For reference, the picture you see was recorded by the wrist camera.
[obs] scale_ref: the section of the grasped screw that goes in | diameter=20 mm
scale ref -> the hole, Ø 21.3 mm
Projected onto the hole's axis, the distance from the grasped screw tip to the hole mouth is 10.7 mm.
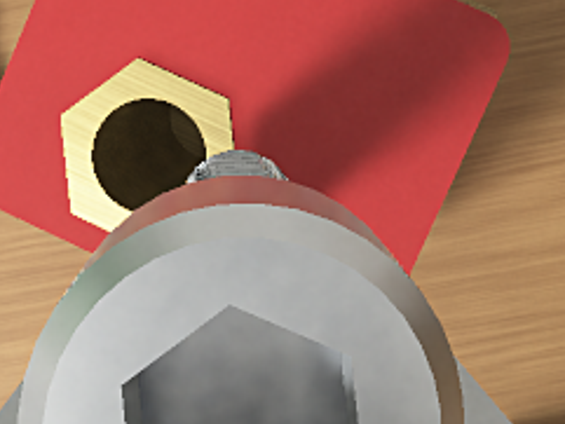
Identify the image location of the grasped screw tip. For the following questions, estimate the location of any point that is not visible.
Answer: (237, 207)
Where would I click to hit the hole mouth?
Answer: (148, 156)
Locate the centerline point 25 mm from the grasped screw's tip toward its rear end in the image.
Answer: (238, 231)
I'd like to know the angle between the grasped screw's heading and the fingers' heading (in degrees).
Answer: 34
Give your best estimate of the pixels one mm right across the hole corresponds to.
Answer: 5.4
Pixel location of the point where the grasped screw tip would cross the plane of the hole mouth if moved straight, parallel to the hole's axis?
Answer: (247, 195)
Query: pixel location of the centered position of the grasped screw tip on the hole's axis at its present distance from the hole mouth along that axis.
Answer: (133, 166)
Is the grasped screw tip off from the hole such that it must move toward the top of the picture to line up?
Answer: yes
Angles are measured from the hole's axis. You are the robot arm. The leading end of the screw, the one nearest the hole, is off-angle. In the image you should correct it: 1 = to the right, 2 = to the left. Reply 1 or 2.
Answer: 1
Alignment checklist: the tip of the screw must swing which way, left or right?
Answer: right
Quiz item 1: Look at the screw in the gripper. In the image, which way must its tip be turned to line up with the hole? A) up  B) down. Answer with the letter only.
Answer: A
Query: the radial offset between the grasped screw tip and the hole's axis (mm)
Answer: 19.1
